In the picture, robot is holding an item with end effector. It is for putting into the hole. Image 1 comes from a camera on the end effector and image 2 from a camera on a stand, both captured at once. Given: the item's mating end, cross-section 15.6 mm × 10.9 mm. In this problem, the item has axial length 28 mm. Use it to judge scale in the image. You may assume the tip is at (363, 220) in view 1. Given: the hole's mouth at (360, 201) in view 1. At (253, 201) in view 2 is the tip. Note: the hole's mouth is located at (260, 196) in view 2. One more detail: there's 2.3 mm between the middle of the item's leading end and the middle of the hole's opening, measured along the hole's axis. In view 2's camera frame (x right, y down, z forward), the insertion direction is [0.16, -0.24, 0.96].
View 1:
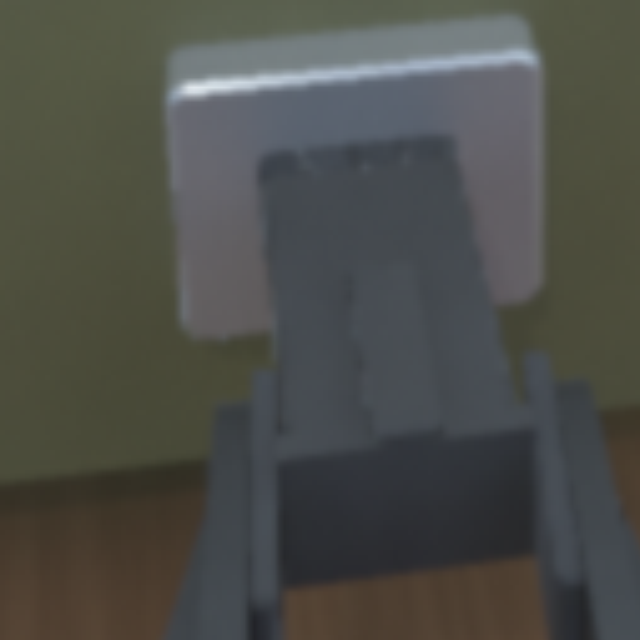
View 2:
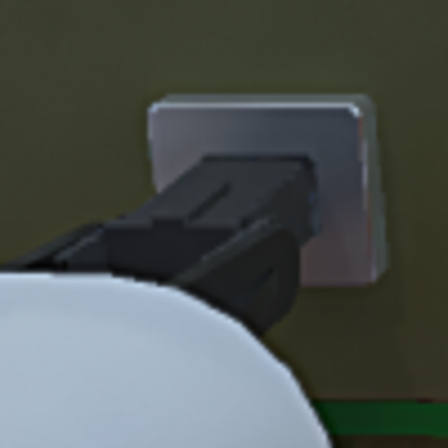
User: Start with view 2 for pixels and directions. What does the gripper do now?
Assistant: It's lined up and straight, so push it straight in.
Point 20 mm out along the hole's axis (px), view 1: (389, 390)
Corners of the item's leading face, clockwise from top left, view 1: (261, 174), (459, 153), (461, 263), (268, 286)
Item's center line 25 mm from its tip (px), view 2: (182, 262)
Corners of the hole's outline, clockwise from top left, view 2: (197, 154), (314, 154), (322, 238), (206, 237)
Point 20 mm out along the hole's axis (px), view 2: (203, 243)
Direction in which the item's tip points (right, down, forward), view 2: [0.15, -0.24, 0.96]
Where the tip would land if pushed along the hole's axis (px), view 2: (260, 196)
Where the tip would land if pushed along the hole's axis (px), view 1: (360, 200)
